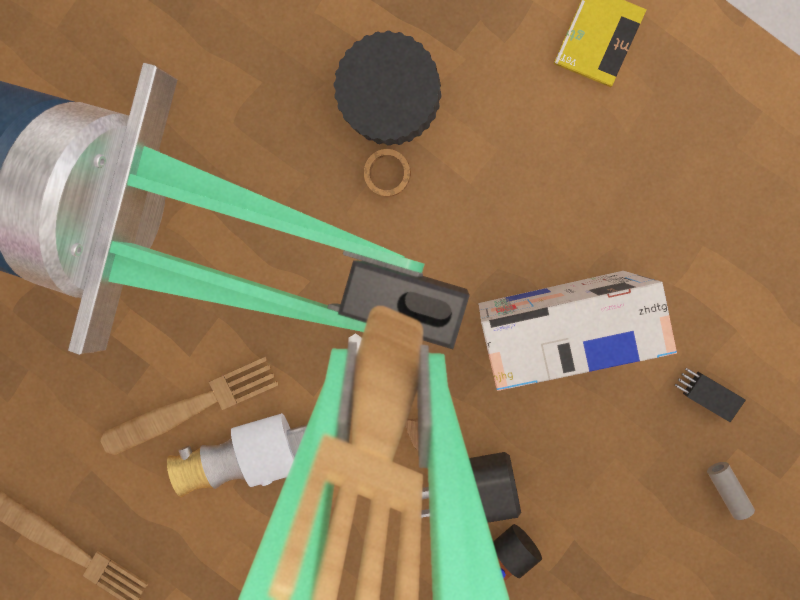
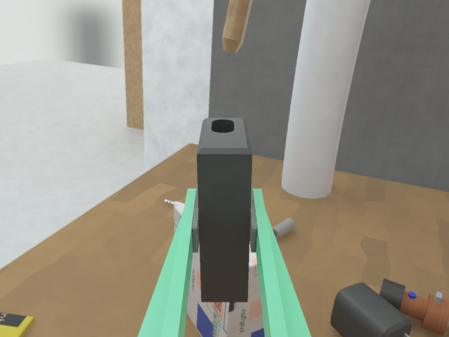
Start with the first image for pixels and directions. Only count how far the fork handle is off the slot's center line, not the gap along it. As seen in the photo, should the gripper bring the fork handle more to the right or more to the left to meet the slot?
It should bring it more to the right.
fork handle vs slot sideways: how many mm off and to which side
6.4 mm, left
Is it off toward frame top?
No
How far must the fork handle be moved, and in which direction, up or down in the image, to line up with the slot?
1.0 mm up
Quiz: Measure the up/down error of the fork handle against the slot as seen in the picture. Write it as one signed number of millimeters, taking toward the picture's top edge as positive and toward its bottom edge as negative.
-1.0 mm
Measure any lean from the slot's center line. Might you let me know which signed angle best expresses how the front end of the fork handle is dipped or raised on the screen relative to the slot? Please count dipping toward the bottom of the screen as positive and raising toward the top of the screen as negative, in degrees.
-13.5°
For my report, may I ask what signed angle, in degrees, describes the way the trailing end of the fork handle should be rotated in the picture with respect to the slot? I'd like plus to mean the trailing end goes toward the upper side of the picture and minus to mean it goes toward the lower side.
+13.5°
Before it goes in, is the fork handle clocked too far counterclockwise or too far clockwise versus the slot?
clockwise
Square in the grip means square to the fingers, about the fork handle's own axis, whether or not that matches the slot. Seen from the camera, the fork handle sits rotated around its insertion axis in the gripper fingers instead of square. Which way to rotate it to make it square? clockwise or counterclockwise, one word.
counterclockwise
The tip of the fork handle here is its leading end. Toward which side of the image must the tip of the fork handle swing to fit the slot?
Right
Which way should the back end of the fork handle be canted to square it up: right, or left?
It should be canted left.
